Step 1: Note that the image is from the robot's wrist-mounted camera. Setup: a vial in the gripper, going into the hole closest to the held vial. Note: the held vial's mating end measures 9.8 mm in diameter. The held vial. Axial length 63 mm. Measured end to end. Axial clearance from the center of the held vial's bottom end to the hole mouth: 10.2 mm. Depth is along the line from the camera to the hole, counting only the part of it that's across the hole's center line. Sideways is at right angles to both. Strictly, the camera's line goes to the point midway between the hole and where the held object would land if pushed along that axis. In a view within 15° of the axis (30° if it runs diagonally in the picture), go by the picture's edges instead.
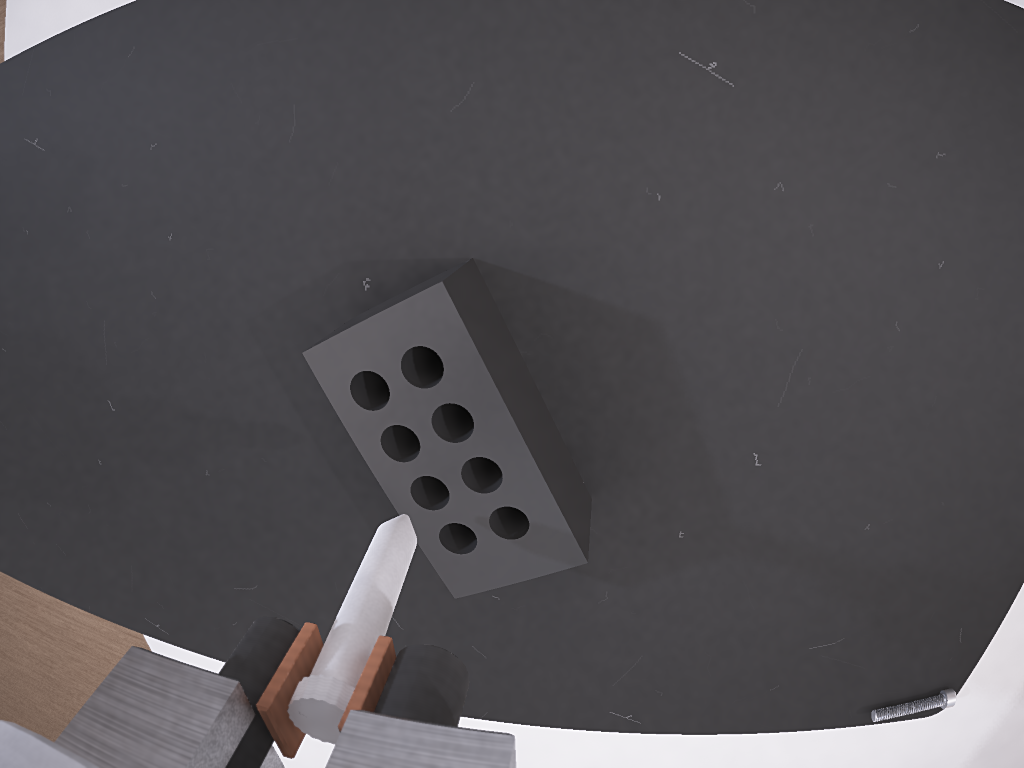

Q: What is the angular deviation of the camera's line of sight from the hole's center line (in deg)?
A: 37°
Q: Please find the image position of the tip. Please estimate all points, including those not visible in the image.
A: (404, 518)
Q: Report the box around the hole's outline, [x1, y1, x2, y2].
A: [410, 475, 449, 510]
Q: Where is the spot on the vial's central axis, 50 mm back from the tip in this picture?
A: (345, 665)
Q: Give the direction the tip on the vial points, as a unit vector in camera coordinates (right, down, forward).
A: [0.05, -0.33, 0.94]
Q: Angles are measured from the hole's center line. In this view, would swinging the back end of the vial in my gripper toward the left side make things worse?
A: No
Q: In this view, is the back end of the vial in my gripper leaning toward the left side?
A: No
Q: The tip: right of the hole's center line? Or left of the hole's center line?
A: left
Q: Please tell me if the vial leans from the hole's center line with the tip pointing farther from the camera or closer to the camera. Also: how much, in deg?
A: farther, 5°
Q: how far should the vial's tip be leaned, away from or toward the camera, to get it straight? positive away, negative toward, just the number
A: -5°
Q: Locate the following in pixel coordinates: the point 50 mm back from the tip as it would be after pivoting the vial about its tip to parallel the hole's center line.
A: (324, 670)
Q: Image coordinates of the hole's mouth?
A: (429, 493)
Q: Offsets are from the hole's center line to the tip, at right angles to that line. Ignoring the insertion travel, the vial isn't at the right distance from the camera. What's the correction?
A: Bring it closer to the camera.
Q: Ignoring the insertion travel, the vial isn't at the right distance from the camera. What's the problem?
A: It's too far from the camera.
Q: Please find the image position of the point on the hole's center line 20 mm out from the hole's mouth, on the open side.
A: (406, 539)
